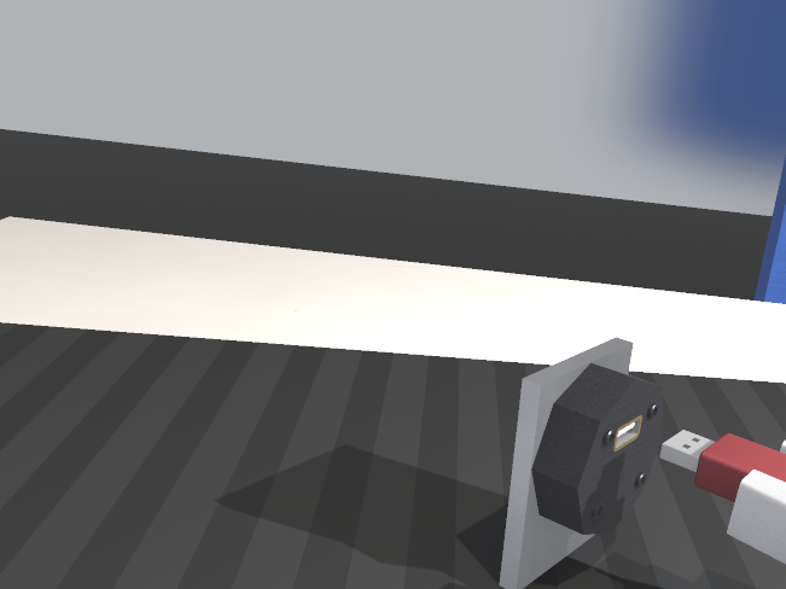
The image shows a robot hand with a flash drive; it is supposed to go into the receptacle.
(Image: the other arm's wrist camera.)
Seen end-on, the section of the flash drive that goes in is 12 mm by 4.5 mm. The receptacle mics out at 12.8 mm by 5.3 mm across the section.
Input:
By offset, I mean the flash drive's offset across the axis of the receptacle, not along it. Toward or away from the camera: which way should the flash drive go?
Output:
Away from the camera
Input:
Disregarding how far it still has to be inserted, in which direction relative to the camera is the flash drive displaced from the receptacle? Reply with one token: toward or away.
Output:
toward
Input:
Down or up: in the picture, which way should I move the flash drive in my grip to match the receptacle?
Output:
down
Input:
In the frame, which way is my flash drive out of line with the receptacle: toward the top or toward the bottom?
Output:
top
